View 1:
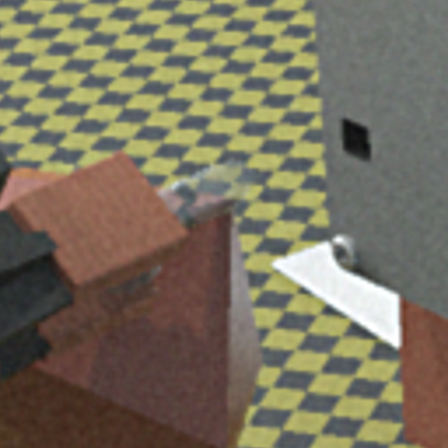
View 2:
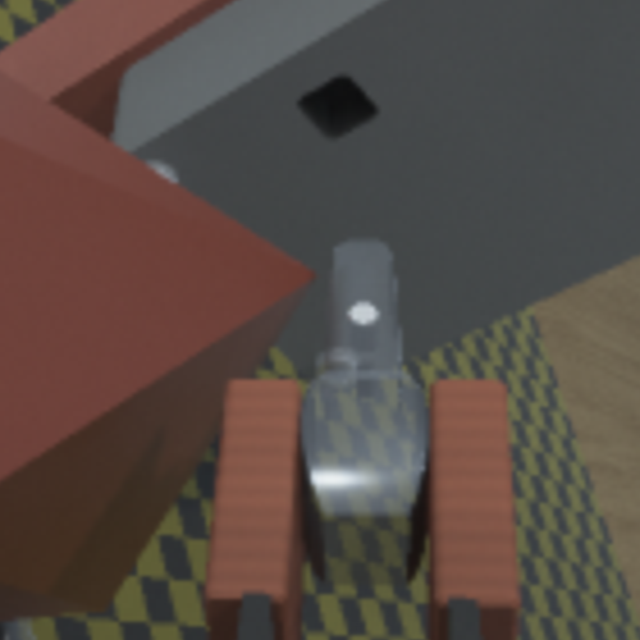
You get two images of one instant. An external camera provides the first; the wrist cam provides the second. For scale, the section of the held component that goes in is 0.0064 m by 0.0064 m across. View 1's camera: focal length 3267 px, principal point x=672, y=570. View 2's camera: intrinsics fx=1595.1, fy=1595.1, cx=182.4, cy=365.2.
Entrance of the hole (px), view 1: x=356, y=140
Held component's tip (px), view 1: x=249, y=174
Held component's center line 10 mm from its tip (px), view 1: x=210, y=193
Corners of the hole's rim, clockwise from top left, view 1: x=342, y=118, x=367, y=129, x=369, y=162, x=344, y=151
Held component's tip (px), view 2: x=362, y=250
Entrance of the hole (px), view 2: x=337, y=107
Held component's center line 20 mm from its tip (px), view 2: x=363, y=381
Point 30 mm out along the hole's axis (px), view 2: x=337, y=272
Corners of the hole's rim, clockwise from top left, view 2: x=296, y=102, x=345, y=74, x=378, y=113, x=330, y=139
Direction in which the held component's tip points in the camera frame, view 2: [0.07, -0.73, 0.68]
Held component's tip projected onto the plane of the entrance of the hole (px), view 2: x=360, y=93
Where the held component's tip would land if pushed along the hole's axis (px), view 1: x=354, y=124
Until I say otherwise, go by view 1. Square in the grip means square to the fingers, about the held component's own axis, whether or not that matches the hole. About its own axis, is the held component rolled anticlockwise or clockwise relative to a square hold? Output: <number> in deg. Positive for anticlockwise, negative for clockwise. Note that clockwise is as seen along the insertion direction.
-1
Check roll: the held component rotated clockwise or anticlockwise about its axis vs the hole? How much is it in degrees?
34° clockwise
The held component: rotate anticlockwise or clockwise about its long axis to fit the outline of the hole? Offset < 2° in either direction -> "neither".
Anticlockwise
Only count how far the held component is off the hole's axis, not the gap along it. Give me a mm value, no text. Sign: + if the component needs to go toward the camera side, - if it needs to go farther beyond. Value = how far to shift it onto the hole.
-1.8
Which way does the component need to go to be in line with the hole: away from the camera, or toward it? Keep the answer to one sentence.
It needs to go away from the camera.
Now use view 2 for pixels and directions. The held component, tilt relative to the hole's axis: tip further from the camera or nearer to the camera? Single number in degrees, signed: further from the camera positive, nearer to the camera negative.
0
